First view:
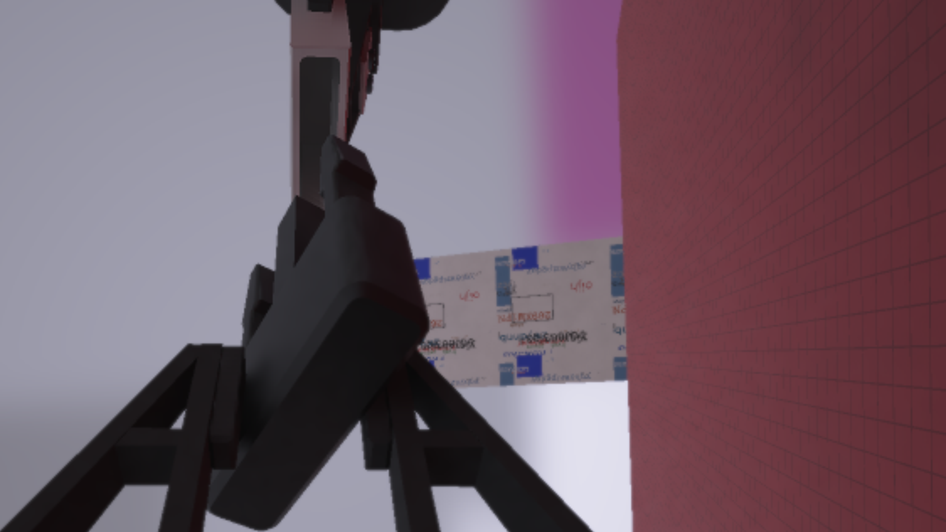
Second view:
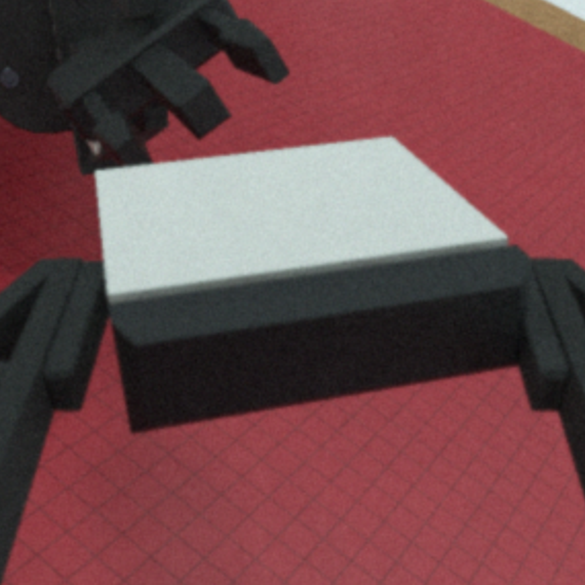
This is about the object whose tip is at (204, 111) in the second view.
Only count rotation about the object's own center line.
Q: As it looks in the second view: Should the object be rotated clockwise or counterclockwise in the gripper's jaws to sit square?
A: clockwise
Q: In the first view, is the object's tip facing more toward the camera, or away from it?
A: away
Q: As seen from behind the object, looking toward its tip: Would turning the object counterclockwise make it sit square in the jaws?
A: yes
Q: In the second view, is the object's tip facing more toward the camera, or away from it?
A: toward
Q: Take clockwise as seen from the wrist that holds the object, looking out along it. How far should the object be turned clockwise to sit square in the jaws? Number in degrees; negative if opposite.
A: -28
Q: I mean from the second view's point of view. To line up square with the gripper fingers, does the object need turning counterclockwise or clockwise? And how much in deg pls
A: 28° clockwise
